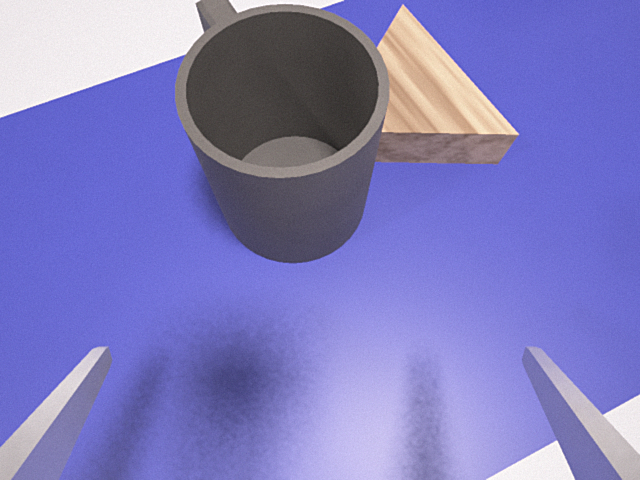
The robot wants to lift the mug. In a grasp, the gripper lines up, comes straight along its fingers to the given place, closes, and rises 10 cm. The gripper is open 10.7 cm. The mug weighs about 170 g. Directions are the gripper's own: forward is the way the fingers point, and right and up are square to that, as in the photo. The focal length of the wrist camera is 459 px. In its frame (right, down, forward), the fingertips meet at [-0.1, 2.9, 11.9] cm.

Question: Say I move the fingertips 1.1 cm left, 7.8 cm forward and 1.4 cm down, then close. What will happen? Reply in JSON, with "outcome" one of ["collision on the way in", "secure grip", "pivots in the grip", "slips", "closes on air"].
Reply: {"outcome": "slips"}

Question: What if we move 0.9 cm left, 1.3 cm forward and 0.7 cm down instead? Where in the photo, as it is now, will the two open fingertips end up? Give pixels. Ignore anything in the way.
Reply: [103, 341] and [471, 341]

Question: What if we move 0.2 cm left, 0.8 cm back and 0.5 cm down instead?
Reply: [92, 392] and [522, 392]
